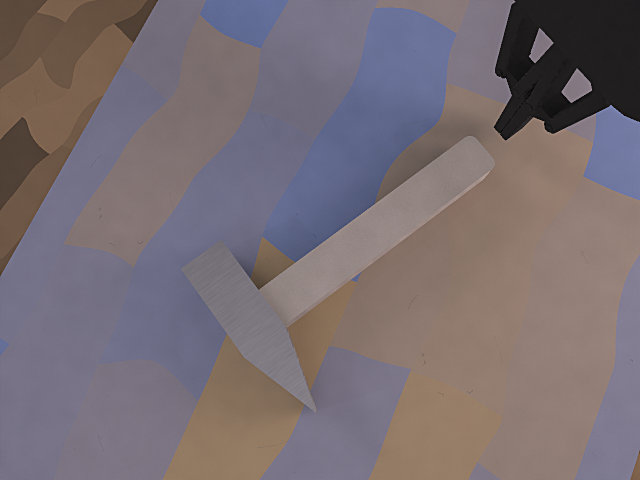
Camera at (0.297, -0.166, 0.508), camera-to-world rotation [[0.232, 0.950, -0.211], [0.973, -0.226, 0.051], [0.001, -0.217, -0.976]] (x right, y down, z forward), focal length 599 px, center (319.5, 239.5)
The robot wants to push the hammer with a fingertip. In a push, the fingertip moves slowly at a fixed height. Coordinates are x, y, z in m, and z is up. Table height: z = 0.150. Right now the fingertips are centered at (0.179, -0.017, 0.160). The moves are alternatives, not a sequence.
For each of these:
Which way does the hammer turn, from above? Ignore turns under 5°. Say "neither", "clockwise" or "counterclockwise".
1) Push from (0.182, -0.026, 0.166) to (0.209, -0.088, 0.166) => neither
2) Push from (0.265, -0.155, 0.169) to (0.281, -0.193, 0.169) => clockwise
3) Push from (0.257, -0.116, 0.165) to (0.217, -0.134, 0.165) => counterclockwise
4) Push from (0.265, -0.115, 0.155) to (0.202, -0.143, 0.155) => counterclockwise
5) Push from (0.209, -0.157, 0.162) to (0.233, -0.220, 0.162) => counterclockwise
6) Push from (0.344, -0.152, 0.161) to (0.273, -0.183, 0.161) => clockwise
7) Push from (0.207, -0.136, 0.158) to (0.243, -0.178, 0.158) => clockwise
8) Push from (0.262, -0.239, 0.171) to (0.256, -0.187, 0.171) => neither
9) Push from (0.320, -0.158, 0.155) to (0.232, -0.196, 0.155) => counterclockwise
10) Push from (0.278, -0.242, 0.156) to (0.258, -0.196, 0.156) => neither
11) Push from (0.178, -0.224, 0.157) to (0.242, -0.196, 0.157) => neither
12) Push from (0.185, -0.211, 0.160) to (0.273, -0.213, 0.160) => counterclockwise
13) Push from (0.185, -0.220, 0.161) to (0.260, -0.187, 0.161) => neither
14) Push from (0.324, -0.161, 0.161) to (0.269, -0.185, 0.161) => clockwise
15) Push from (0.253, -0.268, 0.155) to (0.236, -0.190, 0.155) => clockwise
